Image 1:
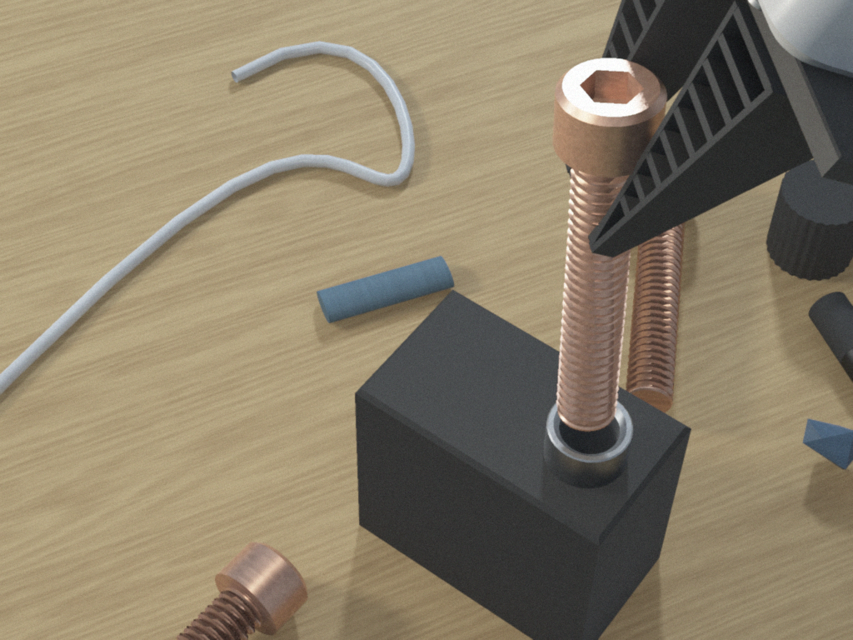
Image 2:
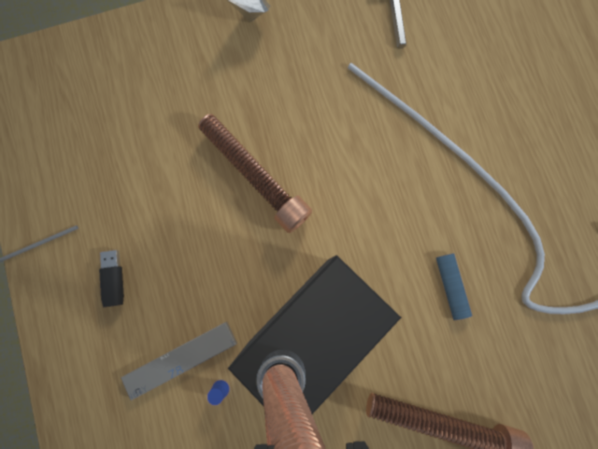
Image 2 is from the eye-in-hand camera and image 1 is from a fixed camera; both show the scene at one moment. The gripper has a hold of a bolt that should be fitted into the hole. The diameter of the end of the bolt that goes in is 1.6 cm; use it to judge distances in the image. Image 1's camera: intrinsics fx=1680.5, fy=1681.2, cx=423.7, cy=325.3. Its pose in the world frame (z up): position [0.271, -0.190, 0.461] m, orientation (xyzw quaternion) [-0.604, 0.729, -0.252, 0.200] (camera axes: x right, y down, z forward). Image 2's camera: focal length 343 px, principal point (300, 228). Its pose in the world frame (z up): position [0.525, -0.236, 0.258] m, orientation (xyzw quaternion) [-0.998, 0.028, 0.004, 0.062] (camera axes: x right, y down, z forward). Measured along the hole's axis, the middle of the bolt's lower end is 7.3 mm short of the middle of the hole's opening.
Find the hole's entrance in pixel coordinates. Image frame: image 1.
(590, 425)
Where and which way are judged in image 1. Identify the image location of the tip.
(586, 410)
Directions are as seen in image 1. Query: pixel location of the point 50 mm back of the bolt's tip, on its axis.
(596, 271)
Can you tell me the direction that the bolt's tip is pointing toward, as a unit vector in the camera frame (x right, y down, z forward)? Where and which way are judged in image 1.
[0.01, 0.72, 0.70]
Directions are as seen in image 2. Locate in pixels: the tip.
(279, 382)
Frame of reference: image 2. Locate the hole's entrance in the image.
(280, 381)
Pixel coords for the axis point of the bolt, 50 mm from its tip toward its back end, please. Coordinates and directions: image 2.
(291, 431)
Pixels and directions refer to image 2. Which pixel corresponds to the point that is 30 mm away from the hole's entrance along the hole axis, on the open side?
(275, 405)
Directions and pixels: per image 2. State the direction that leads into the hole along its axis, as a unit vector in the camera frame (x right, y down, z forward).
[0.01, 0.12, 0.99]
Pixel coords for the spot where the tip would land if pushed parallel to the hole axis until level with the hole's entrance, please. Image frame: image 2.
(280, 377)
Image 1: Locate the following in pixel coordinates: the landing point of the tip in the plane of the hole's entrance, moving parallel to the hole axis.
(583, 426)
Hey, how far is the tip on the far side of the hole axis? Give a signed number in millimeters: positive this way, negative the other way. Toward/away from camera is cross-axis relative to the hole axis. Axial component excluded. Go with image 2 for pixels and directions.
-1.7
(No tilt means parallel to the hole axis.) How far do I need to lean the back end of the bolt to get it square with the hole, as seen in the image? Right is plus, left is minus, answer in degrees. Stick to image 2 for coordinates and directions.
-8.1°
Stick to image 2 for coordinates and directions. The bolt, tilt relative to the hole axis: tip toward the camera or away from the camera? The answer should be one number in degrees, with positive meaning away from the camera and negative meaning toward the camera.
+2.3
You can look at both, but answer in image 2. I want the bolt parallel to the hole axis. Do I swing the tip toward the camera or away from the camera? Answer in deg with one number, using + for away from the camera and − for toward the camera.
-2.3
